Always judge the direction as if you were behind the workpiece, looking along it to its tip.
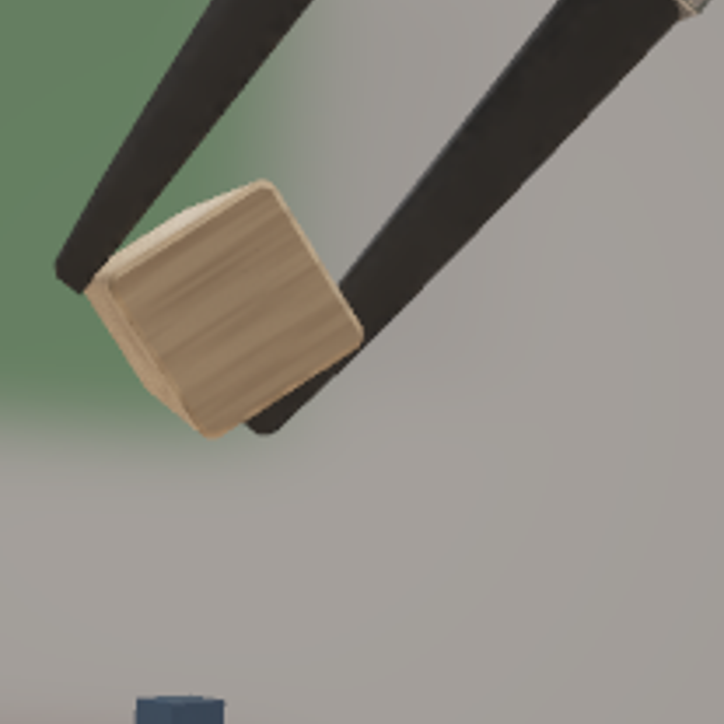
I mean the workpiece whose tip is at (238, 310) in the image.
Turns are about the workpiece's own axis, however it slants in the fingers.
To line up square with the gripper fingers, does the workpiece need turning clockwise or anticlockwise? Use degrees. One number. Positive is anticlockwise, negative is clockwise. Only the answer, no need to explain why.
-19
